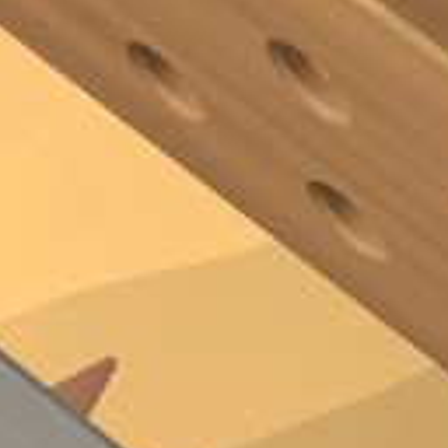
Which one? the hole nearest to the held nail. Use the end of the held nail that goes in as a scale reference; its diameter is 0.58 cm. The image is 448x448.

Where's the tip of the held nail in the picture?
(113, 359)
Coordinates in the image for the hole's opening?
(347, 221)
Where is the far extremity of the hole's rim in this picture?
(338, 229)
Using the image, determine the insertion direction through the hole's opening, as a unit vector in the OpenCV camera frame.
[0.63, -0.68, 0.36]
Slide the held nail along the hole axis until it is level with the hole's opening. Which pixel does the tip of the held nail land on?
(305, 181)
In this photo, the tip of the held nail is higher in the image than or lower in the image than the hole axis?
higher
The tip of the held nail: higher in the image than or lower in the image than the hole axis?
higher
